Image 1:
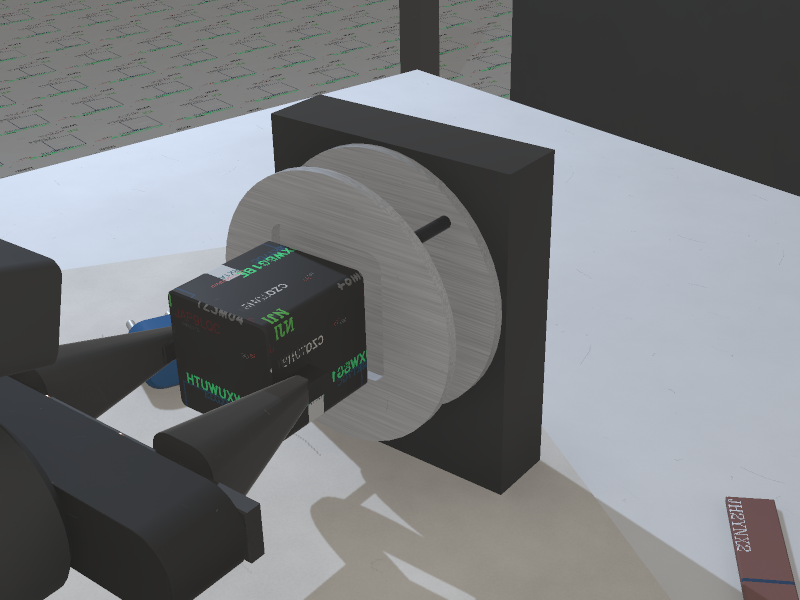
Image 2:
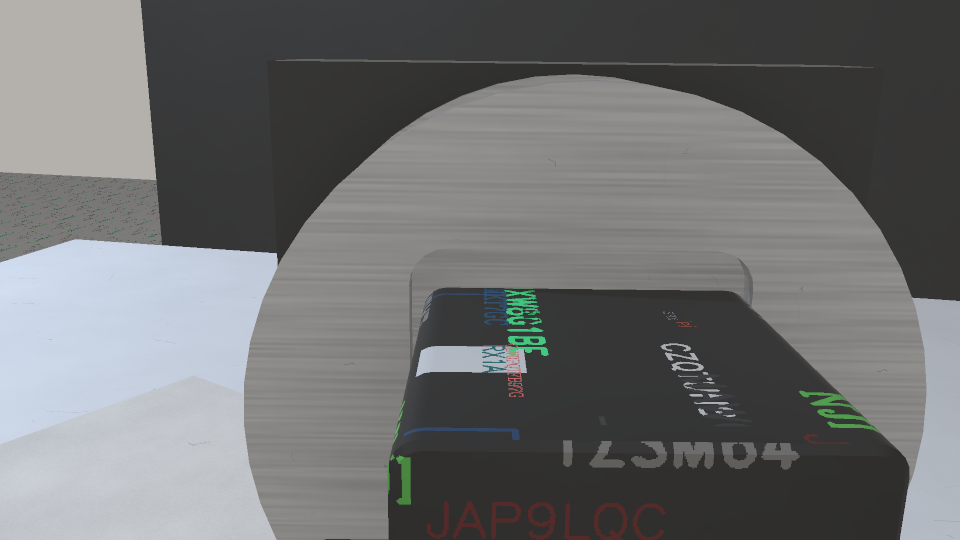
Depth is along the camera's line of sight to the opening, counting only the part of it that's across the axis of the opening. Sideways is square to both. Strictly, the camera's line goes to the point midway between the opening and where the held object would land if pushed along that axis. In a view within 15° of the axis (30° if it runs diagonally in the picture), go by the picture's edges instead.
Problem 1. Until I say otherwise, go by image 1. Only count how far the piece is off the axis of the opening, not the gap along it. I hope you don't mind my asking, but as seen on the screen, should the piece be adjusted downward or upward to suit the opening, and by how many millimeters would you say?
Upward, 1.2 mm
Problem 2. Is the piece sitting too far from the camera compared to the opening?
Yes
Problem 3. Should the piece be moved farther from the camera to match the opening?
No
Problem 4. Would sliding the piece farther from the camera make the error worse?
Yes
